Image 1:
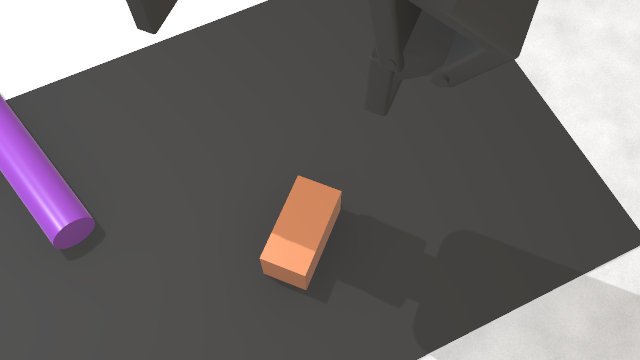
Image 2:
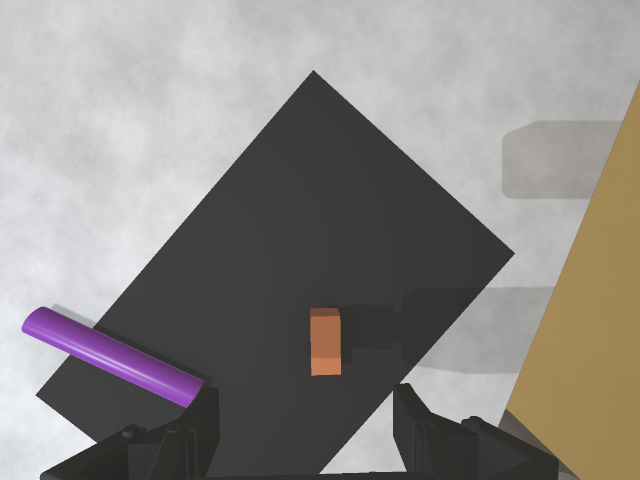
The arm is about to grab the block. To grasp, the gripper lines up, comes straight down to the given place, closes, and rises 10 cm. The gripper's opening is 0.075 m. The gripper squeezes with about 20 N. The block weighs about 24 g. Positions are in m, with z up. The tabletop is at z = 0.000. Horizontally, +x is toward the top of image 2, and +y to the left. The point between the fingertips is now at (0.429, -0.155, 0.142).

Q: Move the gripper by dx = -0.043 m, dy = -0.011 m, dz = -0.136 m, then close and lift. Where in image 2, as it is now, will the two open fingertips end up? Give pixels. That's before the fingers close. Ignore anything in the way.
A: (276, 370) and (365, 368)

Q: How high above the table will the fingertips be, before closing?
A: 0.006 m

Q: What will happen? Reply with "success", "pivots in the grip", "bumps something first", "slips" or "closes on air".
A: success

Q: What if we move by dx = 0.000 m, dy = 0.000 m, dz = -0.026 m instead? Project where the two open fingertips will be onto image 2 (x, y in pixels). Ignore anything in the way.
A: (233, 385) and (380, 381)

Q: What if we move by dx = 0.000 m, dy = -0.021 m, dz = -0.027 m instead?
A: (274, 383) and (419, 380)

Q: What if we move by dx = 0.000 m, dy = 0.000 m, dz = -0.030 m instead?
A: (234, 380) and (378, 377)
